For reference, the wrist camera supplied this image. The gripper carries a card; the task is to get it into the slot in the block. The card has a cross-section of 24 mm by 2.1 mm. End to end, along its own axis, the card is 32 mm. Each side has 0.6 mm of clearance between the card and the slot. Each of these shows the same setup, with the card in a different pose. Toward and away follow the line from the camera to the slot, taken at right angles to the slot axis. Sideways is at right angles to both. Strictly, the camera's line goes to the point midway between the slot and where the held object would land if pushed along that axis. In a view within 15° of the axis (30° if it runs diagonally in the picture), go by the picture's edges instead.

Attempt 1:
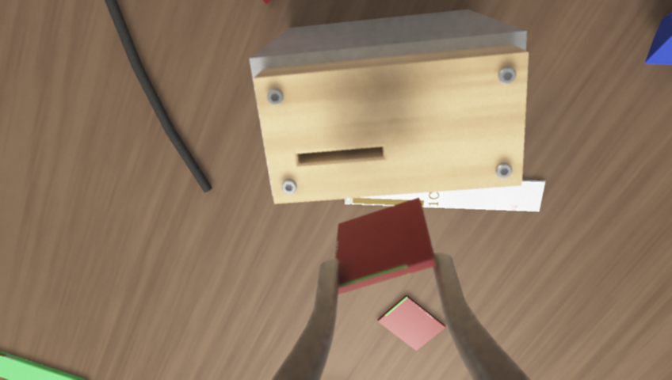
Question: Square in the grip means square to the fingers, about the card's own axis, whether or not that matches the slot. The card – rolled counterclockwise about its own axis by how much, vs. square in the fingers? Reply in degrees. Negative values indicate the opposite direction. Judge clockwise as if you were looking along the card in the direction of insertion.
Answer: 16

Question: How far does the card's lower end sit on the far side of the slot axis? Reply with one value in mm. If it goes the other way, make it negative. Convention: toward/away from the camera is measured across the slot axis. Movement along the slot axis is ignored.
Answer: 13.1

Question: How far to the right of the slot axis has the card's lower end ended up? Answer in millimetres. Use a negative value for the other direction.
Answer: 11.5
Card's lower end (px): (379, 213)
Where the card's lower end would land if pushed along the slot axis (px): (378, 197)
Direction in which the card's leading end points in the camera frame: [0.05, -0.41, 0.91]

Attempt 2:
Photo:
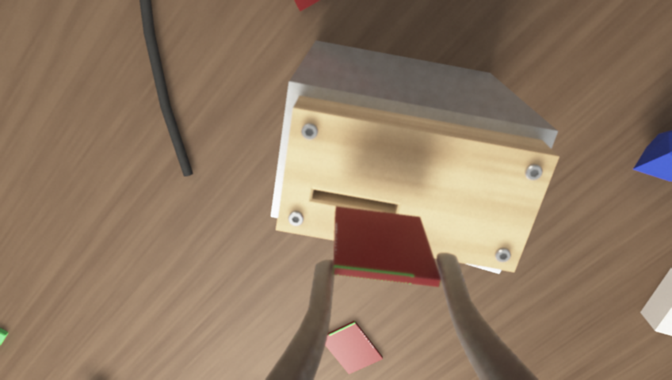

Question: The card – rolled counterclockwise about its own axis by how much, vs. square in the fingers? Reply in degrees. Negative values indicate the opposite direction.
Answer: -13

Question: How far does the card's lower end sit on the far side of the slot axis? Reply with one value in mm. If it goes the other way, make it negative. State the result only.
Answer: 1.2

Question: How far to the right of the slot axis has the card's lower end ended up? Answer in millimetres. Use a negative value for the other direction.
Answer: 6.5
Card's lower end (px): (377, 214)
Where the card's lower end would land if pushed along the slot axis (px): (377, 206)
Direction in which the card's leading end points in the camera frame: [0.01, -0.39, 0.92]

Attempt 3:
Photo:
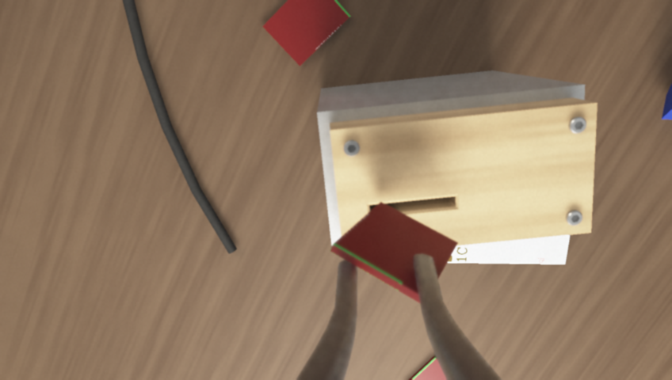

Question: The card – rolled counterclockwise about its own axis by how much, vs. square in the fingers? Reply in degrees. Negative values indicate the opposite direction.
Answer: -27

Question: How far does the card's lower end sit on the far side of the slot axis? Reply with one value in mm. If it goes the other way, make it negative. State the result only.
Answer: 2.8
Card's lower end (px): (417, 224)
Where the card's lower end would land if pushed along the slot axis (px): (413, 216)
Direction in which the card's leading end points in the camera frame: [0.42, -0.29, 0.86]

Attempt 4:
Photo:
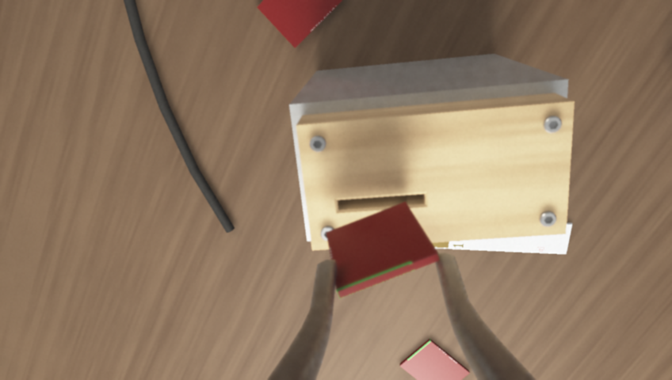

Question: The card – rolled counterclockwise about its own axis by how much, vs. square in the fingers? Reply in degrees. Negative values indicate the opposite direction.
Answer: 15

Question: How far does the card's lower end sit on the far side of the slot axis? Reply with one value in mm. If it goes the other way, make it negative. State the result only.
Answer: 3.4

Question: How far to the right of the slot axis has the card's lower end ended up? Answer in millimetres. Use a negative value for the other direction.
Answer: -4.3
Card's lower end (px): (366, 219)
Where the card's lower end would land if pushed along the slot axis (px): (366, 214)
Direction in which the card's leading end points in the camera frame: [-0.09, -0.33, 0.94]

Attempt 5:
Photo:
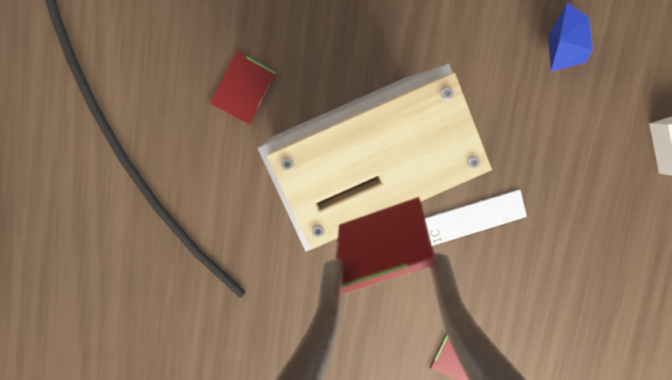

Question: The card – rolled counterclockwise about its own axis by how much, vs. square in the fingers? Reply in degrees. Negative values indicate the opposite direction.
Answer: 17

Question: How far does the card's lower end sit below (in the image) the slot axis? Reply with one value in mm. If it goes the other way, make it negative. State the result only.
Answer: -1.4

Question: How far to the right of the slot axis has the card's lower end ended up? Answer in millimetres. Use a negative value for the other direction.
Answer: 4.7
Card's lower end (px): (379, 213)
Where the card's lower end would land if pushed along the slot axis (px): (361, 189)
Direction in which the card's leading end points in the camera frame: [0.05, -0.40, 0.91]

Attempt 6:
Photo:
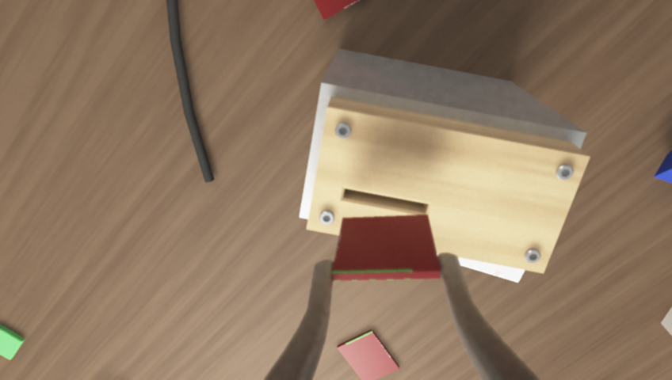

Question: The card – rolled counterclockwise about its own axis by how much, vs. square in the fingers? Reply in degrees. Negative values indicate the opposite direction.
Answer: -1

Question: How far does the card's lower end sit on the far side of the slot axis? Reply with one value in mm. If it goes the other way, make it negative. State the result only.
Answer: 2.2

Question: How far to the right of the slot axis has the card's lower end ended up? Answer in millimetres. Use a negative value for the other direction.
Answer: -0.5
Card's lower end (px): (385, 219)
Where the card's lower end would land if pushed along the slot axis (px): (384, 208)
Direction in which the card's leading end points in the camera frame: [0.09, -0.34, 0.94]

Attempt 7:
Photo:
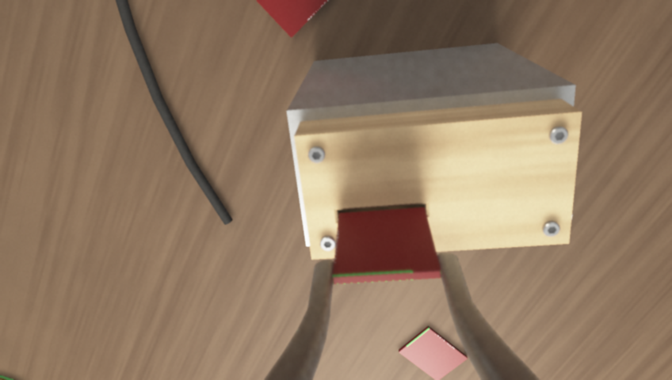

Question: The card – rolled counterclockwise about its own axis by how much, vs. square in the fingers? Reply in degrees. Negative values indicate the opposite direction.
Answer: 0

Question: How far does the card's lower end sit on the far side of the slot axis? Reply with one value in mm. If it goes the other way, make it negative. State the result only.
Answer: 0.0

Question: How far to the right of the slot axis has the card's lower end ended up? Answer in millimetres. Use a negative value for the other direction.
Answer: 0.0
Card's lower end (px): (381, 213)
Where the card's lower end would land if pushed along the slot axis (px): (381, 213)
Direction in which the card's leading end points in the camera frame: [0.05, -0.40, 0.91]

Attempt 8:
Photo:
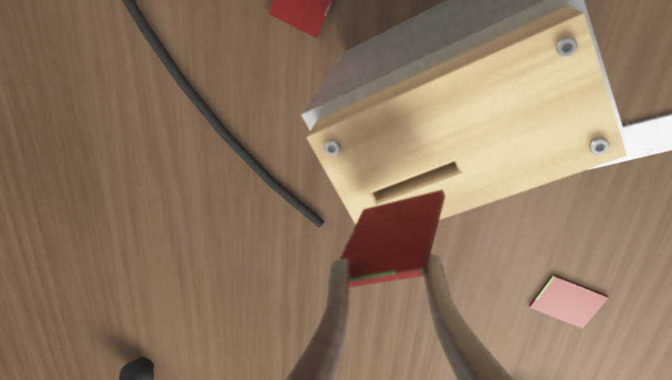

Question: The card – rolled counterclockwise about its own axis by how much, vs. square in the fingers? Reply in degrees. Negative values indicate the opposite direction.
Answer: 21

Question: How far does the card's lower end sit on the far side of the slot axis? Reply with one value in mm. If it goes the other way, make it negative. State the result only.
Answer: 3.6

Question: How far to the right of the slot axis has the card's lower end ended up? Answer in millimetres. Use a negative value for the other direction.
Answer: -2.7
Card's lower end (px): (402, 202)
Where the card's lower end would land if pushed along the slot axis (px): (403, 193)
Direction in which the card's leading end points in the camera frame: [0.31, -0.53, 0.79]
